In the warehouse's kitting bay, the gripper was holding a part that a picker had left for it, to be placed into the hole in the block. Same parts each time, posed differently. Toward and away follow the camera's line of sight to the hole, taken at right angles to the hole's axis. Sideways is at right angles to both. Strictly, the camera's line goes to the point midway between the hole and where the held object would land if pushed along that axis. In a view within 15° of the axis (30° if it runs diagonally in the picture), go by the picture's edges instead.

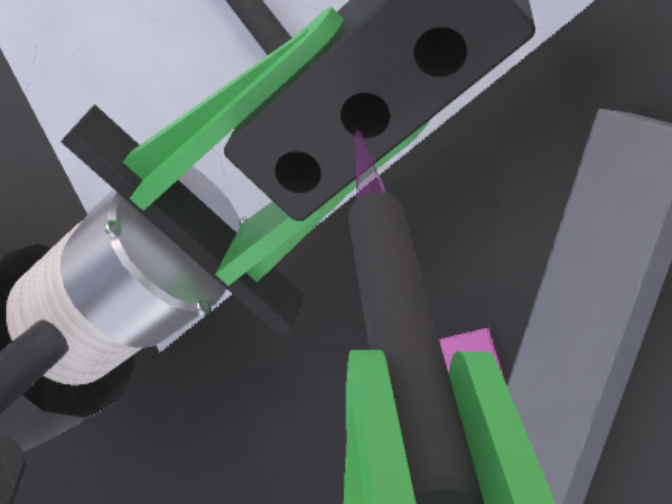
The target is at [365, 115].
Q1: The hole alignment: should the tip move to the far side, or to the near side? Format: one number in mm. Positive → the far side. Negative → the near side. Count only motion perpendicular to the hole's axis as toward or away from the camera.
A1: -3.3
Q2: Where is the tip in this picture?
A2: [358, 133]
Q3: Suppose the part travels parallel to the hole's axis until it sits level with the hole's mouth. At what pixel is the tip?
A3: [359, 127]
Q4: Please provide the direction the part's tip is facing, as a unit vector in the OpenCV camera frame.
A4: [0.01, -0.50, 0.87]

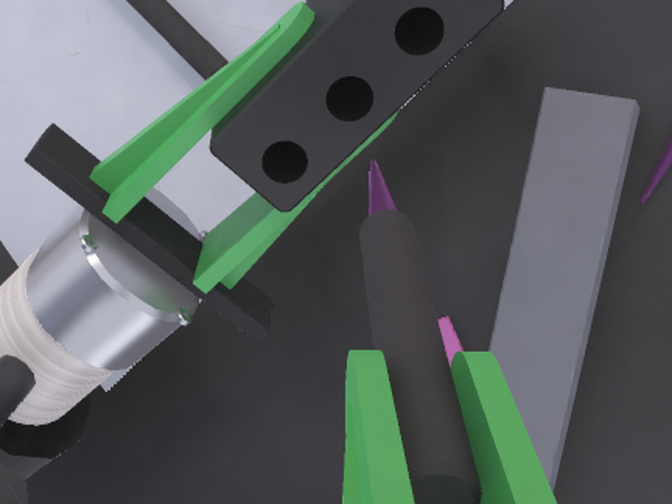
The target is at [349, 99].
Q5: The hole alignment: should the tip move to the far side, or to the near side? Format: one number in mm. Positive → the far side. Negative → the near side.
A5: -12.4
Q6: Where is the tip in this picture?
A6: [373, 161]
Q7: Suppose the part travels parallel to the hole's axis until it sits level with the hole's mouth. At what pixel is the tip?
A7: [367, 144]
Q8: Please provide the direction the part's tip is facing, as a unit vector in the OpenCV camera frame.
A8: [0.05, -0.43, 0.90]

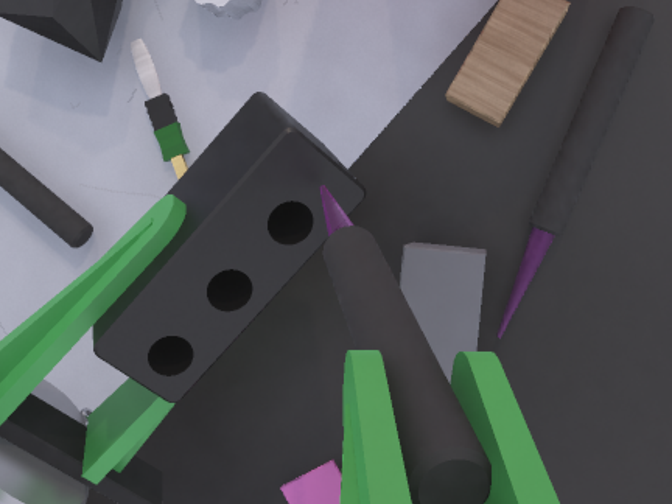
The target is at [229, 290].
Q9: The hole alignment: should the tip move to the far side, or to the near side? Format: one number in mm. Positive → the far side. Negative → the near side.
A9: 13.1
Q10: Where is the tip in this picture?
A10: [322, 187]
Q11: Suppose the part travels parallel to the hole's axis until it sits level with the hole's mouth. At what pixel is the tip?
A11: [319, 184]
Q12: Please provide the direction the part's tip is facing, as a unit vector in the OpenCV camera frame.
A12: [-0.07, -0.35, 0.93]

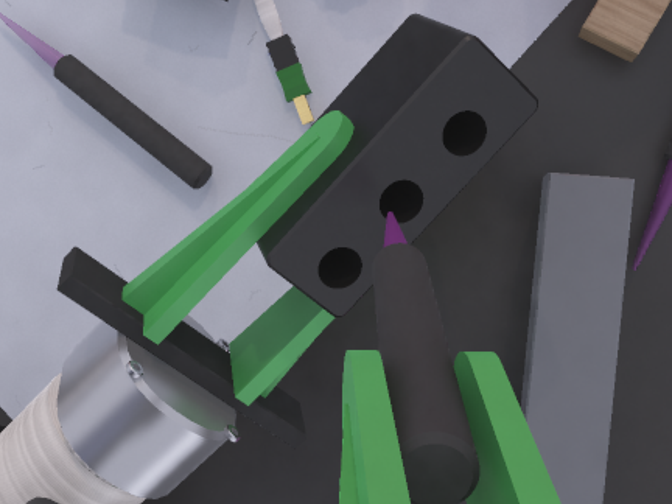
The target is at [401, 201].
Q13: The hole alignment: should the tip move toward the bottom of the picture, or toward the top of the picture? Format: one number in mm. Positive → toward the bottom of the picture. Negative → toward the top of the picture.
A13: -0.3
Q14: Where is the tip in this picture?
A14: [390, 214]
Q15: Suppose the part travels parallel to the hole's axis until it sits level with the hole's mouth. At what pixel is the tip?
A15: [380, 204]
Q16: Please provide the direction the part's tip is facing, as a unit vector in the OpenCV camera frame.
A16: [0.10, -0.28, 0.95]
